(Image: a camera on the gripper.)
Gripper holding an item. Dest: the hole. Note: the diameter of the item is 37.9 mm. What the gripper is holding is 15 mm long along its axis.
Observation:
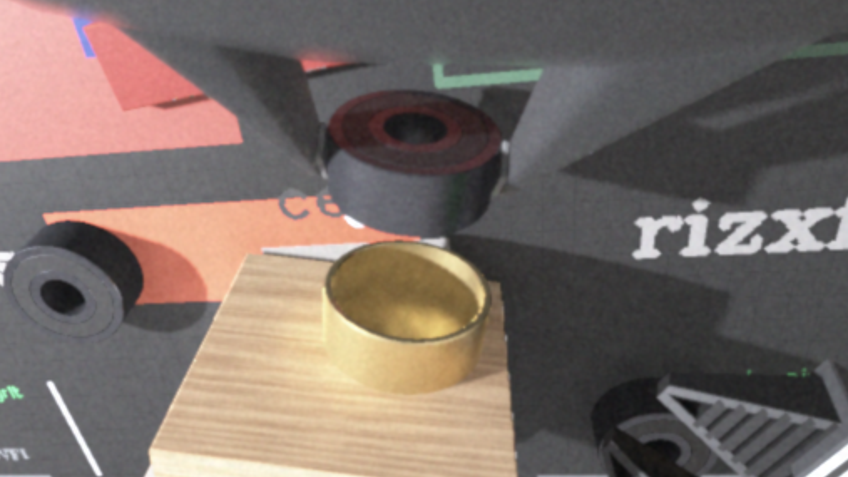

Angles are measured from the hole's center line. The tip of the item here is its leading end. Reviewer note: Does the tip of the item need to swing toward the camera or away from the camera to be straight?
The tip needs to swing 5° toward the camera.

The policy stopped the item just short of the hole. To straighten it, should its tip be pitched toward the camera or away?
Its tip should be pitched toward the camera.

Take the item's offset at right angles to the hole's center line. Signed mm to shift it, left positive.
-2.4 mm

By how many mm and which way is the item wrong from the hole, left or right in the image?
2.4 mm left
